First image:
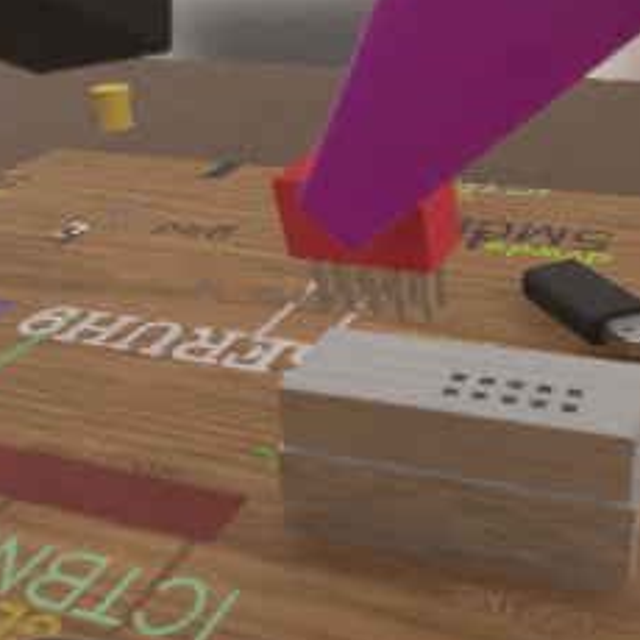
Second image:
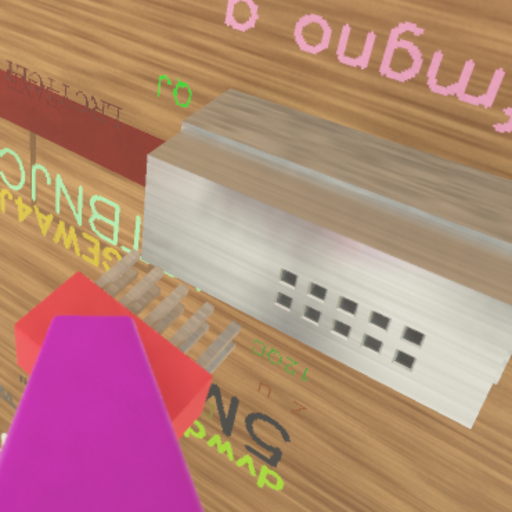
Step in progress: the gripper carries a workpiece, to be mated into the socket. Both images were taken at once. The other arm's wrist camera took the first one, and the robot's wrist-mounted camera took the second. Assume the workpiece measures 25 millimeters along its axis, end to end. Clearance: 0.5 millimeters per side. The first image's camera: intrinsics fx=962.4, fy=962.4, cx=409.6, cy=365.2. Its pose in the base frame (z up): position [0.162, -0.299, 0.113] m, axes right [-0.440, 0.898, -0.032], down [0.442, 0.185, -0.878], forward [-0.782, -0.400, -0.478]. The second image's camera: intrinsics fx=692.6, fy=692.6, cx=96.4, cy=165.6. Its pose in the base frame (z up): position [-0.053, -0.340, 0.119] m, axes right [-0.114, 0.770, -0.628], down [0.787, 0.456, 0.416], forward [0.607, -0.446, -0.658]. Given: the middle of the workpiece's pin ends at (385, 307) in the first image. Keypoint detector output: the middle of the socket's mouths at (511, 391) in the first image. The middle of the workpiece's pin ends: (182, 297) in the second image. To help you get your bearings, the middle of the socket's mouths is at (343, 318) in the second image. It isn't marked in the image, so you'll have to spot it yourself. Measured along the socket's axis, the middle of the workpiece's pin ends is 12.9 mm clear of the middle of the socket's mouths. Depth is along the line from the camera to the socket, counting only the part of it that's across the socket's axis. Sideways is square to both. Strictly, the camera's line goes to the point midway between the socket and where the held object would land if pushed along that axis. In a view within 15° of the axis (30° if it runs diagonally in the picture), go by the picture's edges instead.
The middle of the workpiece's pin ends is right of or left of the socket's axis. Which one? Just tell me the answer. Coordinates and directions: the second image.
left

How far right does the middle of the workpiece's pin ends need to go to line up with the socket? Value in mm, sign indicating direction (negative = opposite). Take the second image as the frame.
21.1

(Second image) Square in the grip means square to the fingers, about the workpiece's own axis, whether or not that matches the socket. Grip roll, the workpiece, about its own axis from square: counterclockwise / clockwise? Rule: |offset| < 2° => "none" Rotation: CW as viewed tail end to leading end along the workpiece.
clockwise

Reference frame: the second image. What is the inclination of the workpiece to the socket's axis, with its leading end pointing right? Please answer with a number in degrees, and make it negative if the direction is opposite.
1

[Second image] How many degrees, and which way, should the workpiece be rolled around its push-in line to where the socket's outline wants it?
9° counterclockwise.

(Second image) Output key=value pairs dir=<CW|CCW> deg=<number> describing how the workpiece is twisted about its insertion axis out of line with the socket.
dir=CW deg=9

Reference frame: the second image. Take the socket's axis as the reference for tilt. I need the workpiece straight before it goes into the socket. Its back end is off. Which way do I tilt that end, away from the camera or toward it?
Toward the camera.

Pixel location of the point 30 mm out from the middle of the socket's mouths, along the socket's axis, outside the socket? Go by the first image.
(515, 223)

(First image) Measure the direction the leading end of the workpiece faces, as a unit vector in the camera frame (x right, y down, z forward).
[0.14, 0.82, 0.56]

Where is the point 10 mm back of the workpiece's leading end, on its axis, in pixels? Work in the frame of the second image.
(143, 335)

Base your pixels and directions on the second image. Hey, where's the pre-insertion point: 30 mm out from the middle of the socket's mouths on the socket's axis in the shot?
(254, 446)

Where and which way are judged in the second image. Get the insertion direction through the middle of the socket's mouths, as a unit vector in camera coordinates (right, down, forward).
[0.63, -0.42, 0.66]

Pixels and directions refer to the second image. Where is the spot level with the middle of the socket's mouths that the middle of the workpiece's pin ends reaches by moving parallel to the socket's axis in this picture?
(222, 257)

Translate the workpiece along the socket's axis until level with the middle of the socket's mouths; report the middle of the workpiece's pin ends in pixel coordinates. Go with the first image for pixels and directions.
(388, 373)

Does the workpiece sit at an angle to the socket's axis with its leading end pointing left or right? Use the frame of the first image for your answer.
right

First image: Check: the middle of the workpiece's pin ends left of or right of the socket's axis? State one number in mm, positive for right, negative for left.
-21.2

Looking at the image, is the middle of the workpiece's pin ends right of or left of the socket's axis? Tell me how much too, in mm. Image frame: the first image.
left, 21.2 mm
